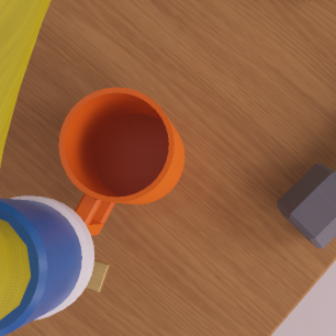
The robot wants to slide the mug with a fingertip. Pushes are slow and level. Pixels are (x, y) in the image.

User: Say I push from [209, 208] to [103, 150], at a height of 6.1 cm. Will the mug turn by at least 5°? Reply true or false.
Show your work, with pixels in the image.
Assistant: In the image, it goes mostly left.
The center of mass is at [124, 160]. Projected to the push's height, it's at [120, 157].
The push's line passes through the center of mass.
Pushing left, through the center of mass, slides it with almost no turn.
Answer: false
